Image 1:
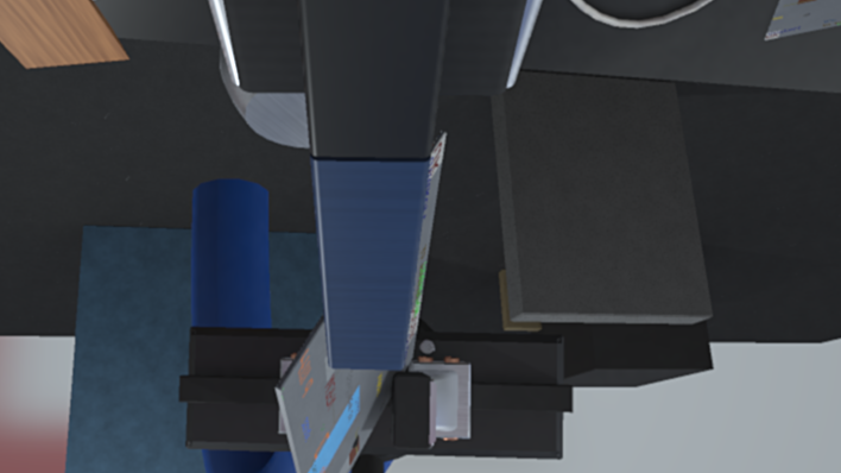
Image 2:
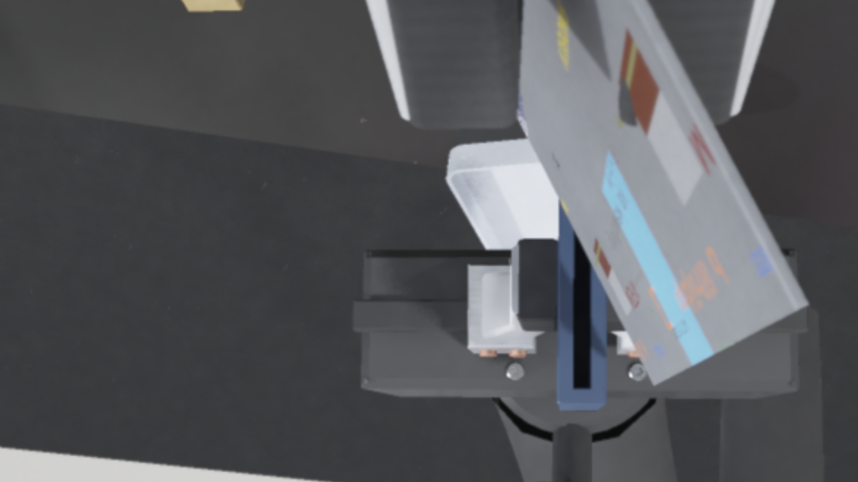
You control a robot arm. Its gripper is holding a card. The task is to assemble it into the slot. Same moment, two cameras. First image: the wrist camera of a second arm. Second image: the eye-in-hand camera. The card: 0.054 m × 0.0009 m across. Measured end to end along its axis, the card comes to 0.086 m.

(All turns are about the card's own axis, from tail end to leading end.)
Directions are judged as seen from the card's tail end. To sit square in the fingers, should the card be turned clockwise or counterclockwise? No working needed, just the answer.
Clockwise
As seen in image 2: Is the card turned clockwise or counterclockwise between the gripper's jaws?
Counterclockwise
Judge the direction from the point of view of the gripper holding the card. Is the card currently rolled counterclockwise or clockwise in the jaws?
Counterclockwise
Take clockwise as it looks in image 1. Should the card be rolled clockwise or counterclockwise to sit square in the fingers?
Counterclockwise
